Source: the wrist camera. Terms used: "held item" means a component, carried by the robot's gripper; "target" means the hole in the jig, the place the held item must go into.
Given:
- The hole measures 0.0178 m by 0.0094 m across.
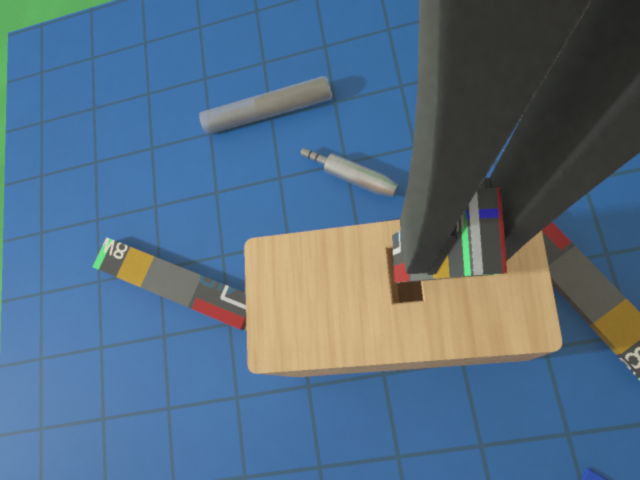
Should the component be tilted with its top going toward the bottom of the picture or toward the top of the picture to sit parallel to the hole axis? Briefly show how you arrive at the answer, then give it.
Bottom at (403, 258)
50 mm back along its center line: (443, 244)
If it were straight, that would be at (388, 208)
The difference has a component of 37.4 px toward the bottom of the picture
At about 4.31 px/mm, that's 37.4 / 4.31 = 8.7 mm
Its top leans asin(8.7 / 50) = 10° that way, so its bottom points toward the top of the picture
So: Up
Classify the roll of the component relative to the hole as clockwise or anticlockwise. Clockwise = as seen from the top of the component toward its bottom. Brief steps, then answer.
Across its bottom, its midline runs from (401, 236) to (404, 280)
Matched to the hole, that would run from (400, 236) to (405, 280)
So it's rolled about 2° clockwise
So: Clockwise
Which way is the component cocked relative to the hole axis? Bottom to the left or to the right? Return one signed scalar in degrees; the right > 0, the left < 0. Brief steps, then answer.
Bottom at (403, 258)
50 mm back along its center line: (443, 244)
If it were straight, that would be at (388, 208)
The difference has a component of 53.4 px to the right
At about 4.58 px/mm, that's 53.4 / 4.58 = 11.7 mm
Its top leans asin(11.7 / 50) = 14° that way, so its bottom points to the left
So: -14
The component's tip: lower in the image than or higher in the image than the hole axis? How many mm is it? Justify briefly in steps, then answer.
Bottom at (403, 258), hole at (404, 273)
Gap along the axis ≈ 2.0 mm
Pushed straight in, it lands at (403, 259)
Its miss has a component of 13.9 px toward the top of the picture
Scale that way ≈ 3.13 px/mm
Offset = 13.9 / 3.13 = 4.4 mm
So: Higher, 4.4 mm
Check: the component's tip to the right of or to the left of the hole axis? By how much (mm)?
Left, 0.2 mm
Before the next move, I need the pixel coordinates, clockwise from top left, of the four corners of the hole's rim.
(387, 247), (416, 244), (423, 300), (392, 303)
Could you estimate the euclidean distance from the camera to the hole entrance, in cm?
17.4 cm
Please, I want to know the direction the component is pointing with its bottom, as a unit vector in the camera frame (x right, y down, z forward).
[-0.02, 0.10, 1.00]
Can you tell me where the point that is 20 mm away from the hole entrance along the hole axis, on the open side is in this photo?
(400, 259)
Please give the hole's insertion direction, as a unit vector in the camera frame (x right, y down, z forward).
[0.22, 0.26, 0.94]
